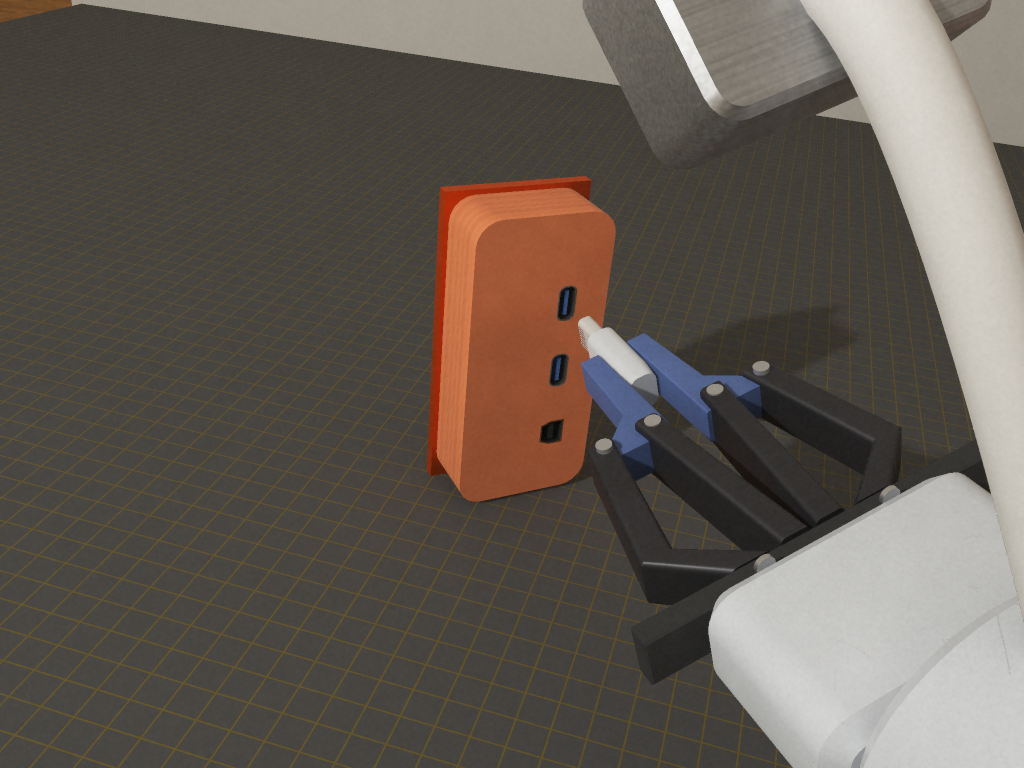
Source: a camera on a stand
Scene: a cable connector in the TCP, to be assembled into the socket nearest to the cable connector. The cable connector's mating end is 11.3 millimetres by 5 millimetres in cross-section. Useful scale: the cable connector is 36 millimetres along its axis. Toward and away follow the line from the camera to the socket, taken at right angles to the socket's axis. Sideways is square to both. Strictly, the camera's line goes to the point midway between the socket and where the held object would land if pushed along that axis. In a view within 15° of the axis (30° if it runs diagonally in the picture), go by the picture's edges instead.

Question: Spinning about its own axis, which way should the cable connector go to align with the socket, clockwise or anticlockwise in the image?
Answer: It should go clockwise.

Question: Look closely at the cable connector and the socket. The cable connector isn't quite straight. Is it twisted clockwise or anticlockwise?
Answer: anticlockwise

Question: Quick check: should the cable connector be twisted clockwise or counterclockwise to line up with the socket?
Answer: clockwise

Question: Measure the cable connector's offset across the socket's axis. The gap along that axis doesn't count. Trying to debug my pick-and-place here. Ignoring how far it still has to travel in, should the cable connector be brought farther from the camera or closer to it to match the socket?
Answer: Farther

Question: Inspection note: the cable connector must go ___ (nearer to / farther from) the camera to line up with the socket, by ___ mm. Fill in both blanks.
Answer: Farther from, 4 mm

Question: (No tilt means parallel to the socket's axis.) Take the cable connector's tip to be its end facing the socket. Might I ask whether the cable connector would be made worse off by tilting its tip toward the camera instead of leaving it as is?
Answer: Yes

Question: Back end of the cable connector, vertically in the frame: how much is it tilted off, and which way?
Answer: 2.1°, down
